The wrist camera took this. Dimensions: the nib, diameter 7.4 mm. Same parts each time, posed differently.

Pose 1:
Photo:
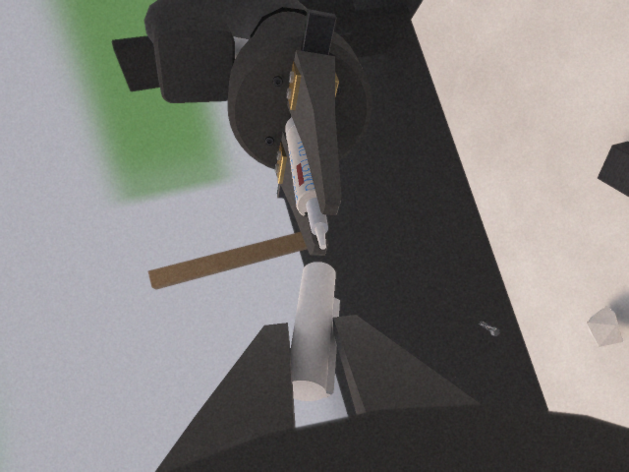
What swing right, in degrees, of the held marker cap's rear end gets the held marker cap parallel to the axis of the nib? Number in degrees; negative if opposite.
12

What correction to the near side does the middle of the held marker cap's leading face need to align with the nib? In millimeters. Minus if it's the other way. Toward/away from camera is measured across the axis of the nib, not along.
-0.9

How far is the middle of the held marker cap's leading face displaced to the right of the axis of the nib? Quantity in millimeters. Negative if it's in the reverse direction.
-2.9

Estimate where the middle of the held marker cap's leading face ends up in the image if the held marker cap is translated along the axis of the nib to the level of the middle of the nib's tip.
(314, 246)

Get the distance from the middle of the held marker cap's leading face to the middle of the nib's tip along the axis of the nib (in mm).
12.7 mm

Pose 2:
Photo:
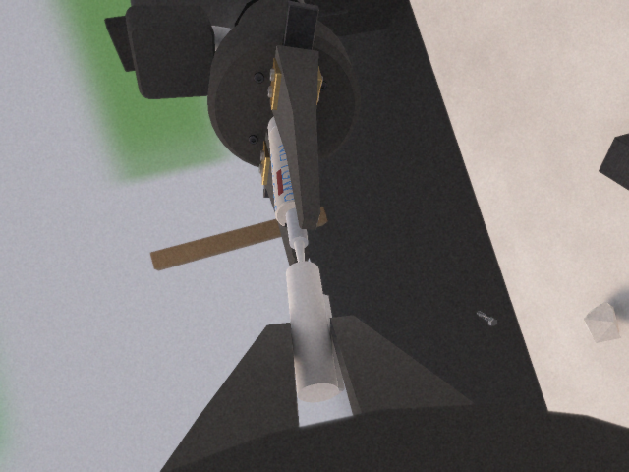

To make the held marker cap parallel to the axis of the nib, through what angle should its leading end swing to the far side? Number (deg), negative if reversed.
0

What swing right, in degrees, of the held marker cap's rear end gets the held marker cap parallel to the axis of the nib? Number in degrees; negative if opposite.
0

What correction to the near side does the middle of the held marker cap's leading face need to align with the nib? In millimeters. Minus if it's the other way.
0.0

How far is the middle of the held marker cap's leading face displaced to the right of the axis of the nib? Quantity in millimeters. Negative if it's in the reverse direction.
0.0

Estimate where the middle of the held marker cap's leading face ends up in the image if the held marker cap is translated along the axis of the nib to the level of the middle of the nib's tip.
(301, 264)

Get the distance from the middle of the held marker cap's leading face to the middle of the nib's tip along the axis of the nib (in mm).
3.4 mm

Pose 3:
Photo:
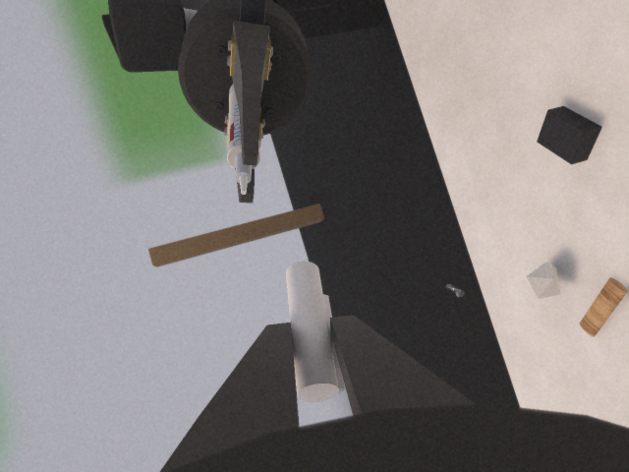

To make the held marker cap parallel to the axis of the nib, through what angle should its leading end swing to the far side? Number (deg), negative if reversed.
0

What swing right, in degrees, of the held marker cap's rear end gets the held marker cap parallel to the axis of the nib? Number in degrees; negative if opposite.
0

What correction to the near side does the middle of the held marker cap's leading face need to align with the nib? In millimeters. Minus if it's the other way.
-5.1

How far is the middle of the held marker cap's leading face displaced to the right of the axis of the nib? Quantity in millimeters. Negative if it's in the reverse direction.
20.0

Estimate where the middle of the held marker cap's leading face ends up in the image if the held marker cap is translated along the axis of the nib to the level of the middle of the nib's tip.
(290, 180)

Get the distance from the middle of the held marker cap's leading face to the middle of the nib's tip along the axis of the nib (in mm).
49.9 mm

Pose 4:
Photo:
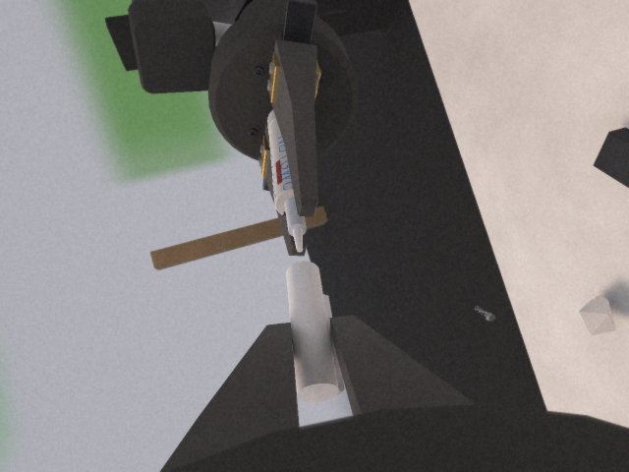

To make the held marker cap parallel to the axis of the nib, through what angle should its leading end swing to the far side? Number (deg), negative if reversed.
0

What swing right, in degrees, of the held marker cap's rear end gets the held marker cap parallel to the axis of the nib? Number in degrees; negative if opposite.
0

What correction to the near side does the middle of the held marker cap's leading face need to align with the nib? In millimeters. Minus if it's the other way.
0.0

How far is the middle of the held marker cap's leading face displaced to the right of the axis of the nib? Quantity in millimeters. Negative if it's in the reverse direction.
0.0

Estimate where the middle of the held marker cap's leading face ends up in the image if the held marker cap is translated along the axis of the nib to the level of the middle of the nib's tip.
(299, 250)

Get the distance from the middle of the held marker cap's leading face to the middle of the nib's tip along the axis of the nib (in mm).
10.0 mm

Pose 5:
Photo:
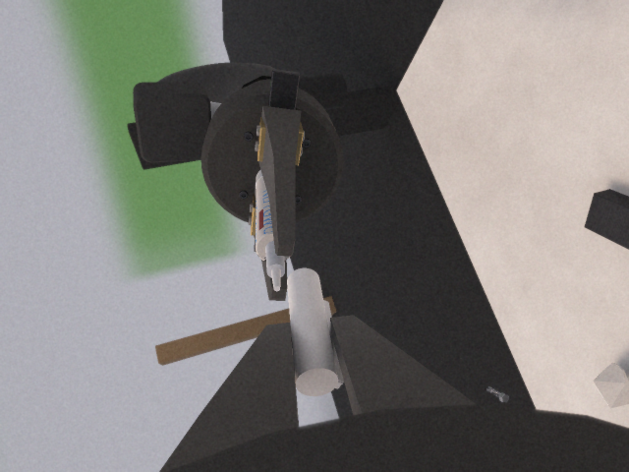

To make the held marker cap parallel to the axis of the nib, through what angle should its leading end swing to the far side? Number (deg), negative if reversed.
0

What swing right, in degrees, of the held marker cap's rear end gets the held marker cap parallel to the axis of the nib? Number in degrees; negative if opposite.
0

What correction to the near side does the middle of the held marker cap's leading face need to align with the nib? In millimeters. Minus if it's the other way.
-2.8

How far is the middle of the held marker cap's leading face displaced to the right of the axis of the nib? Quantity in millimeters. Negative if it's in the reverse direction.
9.3

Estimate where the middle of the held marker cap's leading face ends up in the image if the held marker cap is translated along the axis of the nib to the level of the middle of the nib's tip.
(303, 279)

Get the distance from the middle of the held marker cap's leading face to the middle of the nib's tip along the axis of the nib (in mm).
0.5 mm

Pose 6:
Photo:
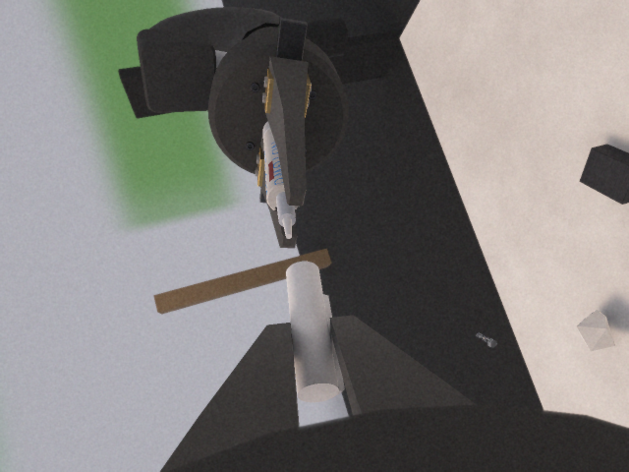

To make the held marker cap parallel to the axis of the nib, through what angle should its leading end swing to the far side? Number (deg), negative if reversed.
6

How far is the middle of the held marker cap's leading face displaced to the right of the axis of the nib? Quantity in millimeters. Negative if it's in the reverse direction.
3.3

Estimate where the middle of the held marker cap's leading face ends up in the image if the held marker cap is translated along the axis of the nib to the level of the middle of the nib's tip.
(297, 235)

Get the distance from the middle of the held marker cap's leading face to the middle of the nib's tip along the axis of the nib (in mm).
19.4 mm

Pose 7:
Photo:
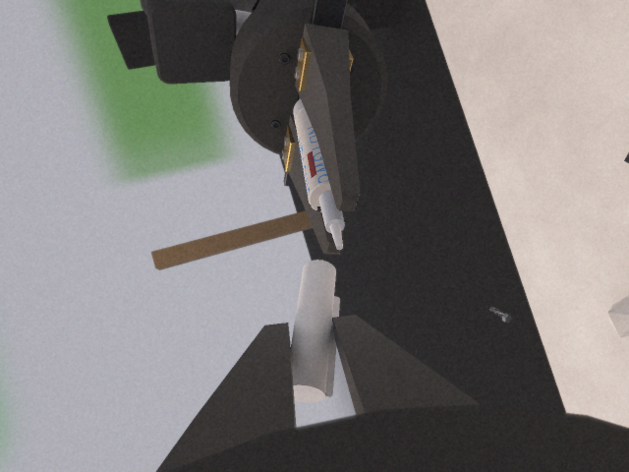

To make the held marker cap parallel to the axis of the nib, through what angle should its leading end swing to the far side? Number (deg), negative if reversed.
0

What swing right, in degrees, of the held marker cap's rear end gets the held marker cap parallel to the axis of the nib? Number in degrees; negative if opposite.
13

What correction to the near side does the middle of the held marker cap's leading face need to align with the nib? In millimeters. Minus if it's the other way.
7.6

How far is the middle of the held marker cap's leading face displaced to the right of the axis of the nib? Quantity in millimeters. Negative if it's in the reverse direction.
-7.9

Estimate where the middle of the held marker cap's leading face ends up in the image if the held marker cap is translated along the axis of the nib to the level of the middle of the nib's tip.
(319, 267)

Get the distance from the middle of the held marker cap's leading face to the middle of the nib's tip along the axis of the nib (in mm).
1.3 mm

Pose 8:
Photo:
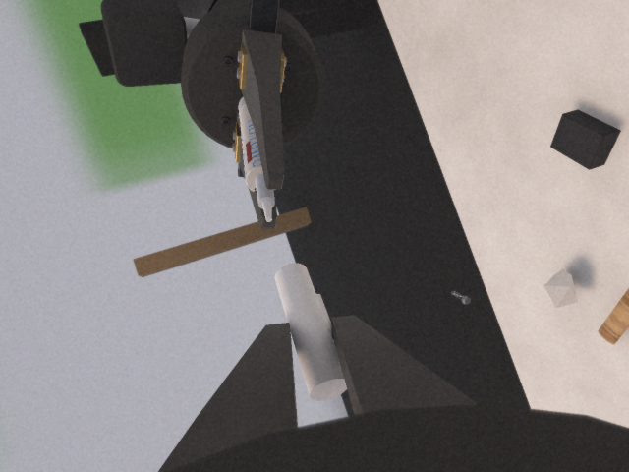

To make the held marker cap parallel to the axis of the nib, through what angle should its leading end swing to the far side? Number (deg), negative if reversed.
0

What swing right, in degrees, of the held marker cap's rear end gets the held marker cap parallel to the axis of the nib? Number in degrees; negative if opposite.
-7

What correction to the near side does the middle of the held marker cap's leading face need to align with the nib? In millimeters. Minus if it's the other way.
-0.1

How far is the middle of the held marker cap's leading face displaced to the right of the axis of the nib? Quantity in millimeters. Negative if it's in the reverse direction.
4.8

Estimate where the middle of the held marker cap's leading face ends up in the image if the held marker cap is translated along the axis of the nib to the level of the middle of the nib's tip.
(281, 218)

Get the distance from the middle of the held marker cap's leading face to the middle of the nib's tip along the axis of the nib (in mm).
28.3 mm
